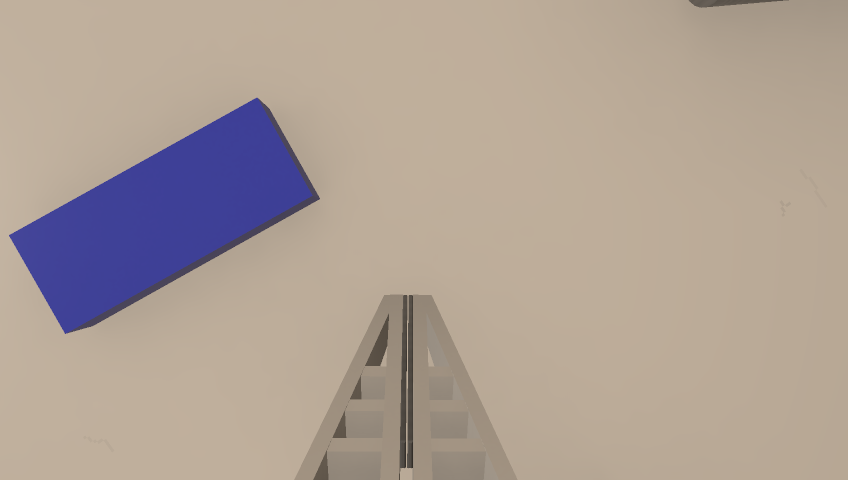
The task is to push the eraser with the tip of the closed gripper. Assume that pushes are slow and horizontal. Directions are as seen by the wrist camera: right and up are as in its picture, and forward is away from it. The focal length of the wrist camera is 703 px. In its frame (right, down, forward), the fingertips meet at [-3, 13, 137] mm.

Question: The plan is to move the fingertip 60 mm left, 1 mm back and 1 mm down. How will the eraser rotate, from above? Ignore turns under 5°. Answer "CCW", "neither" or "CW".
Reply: CW
